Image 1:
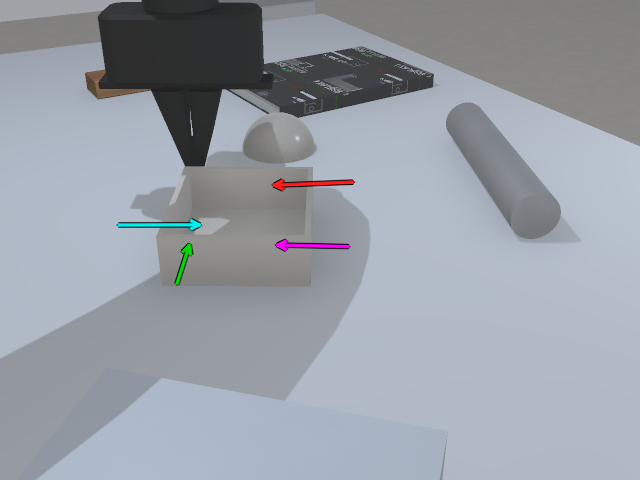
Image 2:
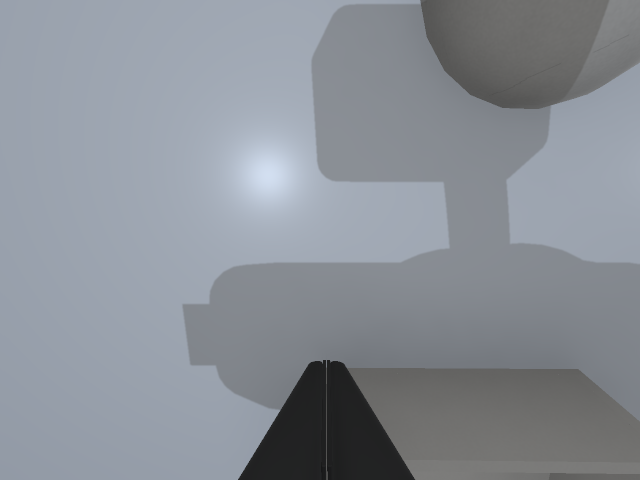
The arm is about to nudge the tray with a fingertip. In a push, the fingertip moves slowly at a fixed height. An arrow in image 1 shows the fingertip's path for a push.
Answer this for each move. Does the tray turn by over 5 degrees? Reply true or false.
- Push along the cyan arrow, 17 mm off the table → false
